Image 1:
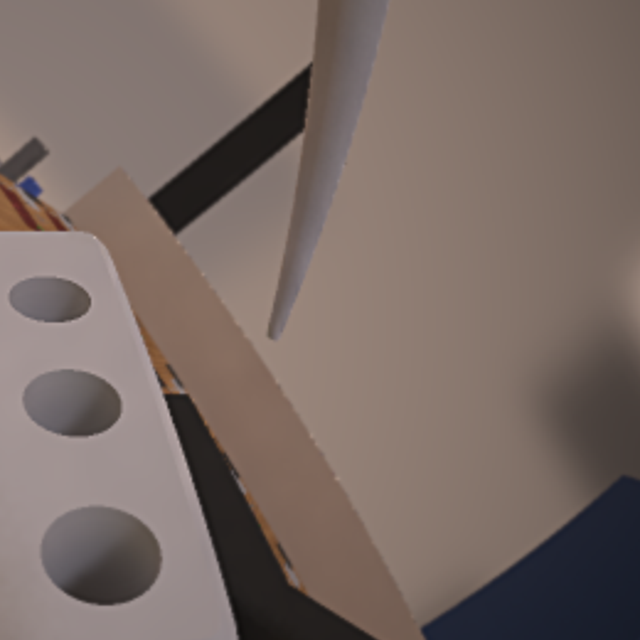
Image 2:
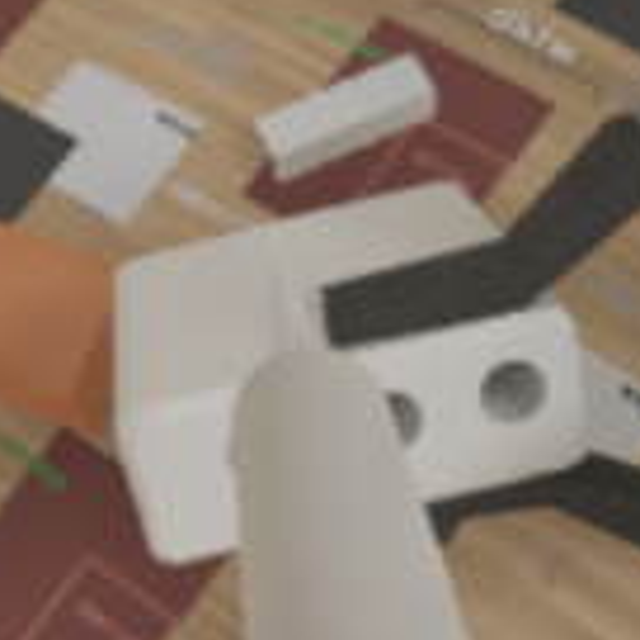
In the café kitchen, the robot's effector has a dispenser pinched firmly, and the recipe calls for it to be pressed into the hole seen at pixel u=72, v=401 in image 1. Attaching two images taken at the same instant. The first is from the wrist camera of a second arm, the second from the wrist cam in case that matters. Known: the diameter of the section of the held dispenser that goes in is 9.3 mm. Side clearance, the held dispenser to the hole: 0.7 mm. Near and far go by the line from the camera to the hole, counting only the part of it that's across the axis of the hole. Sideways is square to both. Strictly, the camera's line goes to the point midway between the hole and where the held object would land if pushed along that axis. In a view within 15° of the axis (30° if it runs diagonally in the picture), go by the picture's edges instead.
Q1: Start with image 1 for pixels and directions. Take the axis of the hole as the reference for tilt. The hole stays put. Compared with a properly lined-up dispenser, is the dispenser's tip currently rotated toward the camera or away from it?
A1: The tip is rotated 3° toward the camera.
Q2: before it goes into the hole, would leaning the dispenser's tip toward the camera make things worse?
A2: yes
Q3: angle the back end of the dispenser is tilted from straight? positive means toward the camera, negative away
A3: -3°
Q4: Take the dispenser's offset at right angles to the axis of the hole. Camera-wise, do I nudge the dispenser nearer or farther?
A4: nearer
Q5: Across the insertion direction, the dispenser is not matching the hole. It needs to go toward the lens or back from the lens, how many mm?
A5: Toward the lens, 21.2 mm.
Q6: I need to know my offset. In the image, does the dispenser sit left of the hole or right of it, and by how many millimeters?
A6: Right of it, 20.7 mm
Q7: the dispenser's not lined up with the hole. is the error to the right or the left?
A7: to the right
